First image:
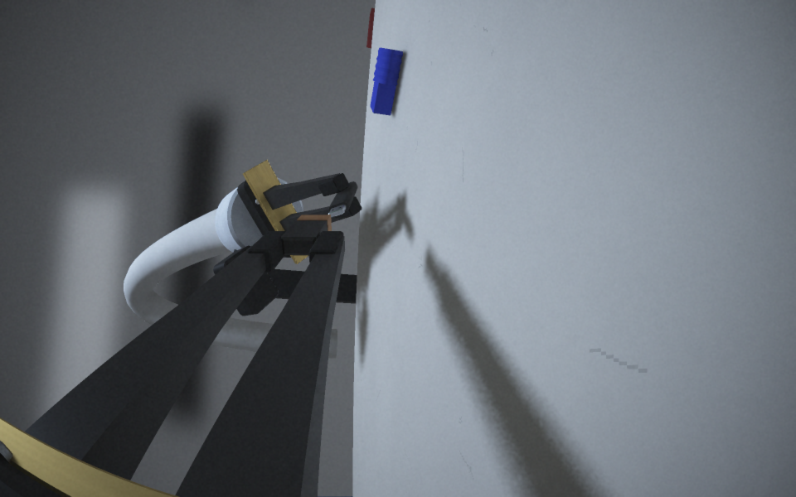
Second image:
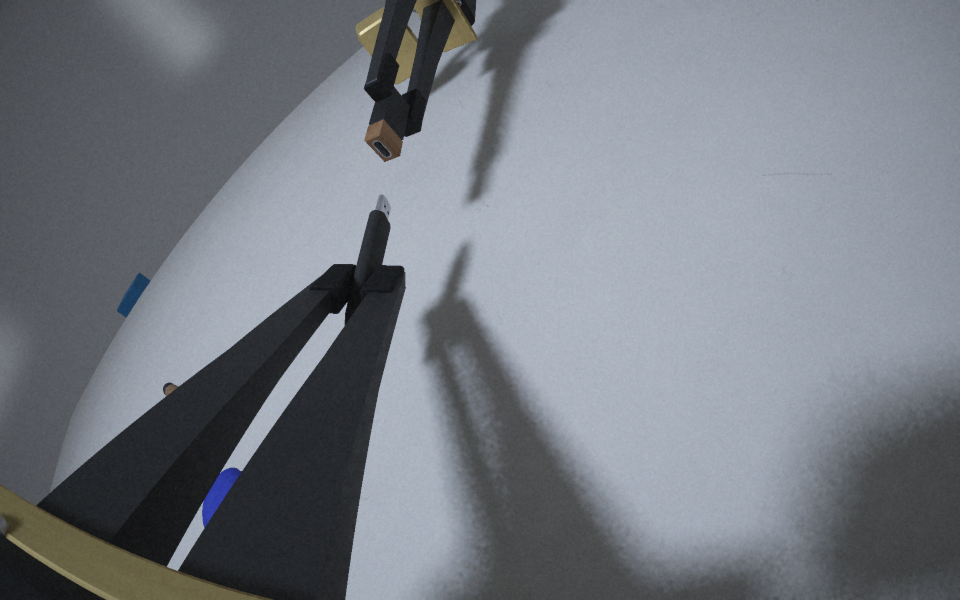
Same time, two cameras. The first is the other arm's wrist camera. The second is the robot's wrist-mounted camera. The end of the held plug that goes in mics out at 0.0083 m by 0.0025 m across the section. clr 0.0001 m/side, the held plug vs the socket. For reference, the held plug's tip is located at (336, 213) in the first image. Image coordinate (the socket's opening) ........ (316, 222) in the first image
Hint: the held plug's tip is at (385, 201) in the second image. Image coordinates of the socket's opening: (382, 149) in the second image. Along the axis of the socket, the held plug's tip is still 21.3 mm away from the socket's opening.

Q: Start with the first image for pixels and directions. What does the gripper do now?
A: Swing the held plug's rear end 5.1° toward the bottom of the picture, pivoting on its tip. Turn it 18.9° anticlockwise, as seen from its rear end. Shift the held plug 4.7 mm to the left and 1.9 mm toward the top of the picture. Then push it straight in.
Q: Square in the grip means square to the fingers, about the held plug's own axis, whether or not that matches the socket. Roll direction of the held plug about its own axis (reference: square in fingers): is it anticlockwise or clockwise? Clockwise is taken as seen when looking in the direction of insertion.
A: anticlockwise
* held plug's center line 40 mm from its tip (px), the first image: (348, 189)
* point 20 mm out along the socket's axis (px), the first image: (325, 210)
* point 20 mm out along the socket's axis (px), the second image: (372, 192)
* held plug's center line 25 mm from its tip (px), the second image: (368, 268)
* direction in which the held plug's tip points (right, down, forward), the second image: [0.10, -0.91, 0.39]
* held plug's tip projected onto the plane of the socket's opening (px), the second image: (393, 155)
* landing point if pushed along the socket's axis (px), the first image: (327, 226)
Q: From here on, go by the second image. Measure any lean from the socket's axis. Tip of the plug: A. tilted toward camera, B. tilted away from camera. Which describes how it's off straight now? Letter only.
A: A
